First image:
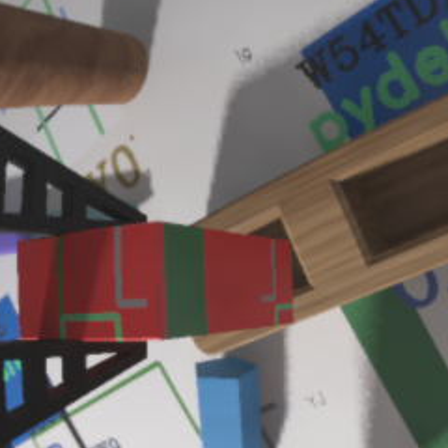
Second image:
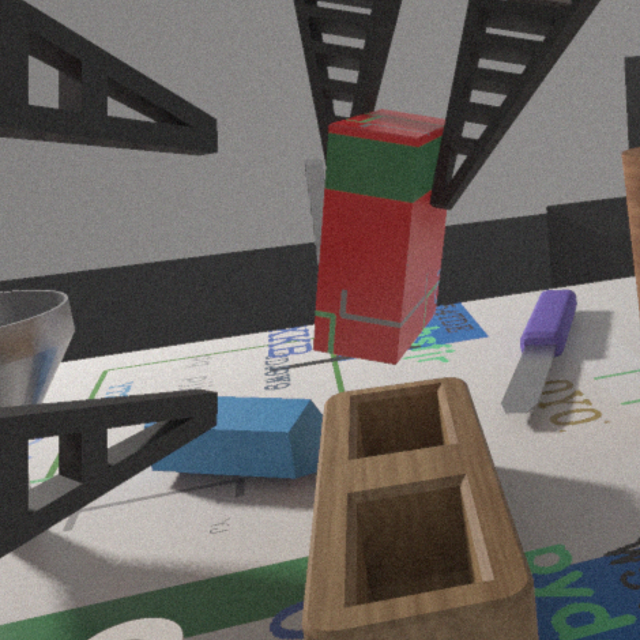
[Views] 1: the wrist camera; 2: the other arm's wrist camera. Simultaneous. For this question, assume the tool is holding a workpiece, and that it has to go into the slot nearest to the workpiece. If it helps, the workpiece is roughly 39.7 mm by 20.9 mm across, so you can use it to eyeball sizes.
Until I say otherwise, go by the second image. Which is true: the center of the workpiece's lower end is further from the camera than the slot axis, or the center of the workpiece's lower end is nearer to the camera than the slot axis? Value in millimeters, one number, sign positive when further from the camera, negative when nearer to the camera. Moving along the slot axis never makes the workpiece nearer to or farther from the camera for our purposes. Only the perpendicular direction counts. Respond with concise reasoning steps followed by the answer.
The second image: leading end at [378, 332], slot at [399, 417]
The first image: leading end at [226, 286], slot at [237, 274]
Let g be the gap along the axis, d the offset away from the second image's camera, and s the offset to the right in the second image
s ≈ -2.9 mm
In the second image it looks 22.9 mm out along the axis: 0.93 g + 0.38 d = 22.9
In the first image it looks 3.9 mm out along the axis: 0.54 g + 0.84 d + 0.05 s = 3.9
Solving: g = 30.7 mm, d = -14.9 mm
Answer: -14.9
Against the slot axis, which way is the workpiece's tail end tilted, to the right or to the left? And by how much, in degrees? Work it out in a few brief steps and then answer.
Leading end at [378, 332]
50 mm back along its center line: [396, 144]
If it were straight, that would be at [355, 141]
The difference has a component of 40.4 px to the right
At about 4.09 px/mm, that's 40.4 / 4.09 = 9.9 mm
Its tail end leans asin(9.9 / 50) = 11° that way, so its leading end points to the left
Answer: 11 degrees right
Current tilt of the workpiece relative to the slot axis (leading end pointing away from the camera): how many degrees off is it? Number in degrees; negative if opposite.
5
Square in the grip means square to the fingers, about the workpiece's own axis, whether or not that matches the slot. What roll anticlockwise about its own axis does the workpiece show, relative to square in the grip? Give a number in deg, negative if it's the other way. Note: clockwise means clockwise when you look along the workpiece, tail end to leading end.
3
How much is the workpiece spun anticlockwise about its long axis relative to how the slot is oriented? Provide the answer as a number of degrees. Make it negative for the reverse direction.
-18
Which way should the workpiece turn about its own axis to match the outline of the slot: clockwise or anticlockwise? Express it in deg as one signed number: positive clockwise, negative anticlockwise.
-18
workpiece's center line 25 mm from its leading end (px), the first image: [171, 286]
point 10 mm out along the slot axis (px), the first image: [221, 280]
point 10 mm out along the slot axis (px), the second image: [396, 385]
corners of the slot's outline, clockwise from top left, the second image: [356, 396], [436, 385], [450, 441], [356, 455]
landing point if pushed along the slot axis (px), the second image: [392, 439]
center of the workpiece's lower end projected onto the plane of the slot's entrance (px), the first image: [276, 265]
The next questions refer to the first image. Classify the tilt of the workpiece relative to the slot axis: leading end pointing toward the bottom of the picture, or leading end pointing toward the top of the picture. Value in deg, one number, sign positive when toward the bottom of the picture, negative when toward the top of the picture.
12
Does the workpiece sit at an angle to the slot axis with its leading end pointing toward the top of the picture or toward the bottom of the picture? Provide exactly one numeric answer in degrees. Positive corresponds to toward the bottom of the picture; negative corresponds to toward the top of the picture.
12
